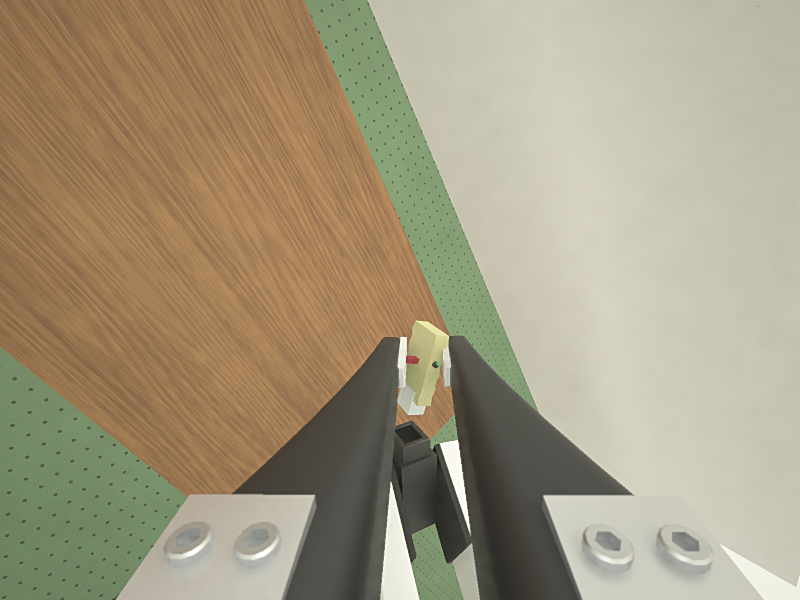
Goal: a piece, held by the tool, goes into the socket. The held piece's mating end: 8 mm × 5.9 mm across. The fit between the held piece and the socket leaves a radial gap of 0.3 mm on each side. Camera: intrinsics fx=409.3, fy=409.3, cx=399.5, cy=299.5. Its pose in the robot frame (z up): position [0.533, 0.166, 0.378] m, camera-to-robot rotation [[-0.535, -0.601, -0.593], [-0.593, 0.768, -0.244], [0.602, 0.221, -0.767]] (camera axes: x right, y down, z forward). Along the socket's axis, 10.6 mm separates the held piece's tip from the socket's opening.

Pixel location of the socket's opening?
(407, 433)
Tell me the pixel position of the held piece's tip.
(409, 408)
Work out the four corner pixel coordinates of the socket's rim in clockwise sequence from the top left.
(393, 429), (410, 423), (422, 437), (405, 443)
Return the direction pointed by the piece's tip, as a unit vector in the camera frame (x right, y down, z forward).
[-0.24, 0.95, 0.20]
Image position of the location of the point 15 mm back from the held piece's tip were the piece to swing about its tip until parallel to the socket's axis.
(408, 367)
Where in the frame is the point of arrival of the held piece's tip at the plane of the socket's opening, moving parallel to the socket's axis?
(410, 436)
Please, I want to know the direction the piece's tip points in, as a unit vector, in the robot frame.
[-0.56, 0.82, -0.09]
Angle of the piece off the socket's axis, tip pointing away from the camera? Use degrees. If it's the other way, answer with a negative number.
-5.7
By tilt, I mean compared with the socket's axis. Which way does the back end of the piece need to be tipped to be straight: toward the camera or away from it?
The back end needs to be tipped toward the camera.
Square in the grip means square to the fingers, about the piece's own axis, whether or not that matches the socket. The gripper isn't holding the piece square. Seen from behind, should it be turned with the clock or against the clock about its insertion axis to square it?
It should be turned with the clock.
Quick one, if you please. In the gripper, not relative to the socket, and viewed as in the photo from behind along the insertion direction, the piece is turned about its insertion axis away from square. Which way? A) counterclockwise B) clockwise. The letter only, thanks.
A
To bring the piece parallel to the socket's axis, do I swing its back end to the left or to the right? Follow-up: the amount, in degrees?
16.1 deg left
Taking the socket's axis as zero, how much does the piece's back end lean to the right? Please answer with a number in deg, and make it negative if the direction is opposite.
16.1
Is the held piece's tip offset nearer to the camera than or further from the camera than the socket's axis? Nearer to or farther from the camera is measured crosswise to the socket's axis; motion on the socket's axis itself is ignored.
Nearer
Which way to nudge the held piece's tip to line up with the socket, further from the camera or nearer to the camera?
Further
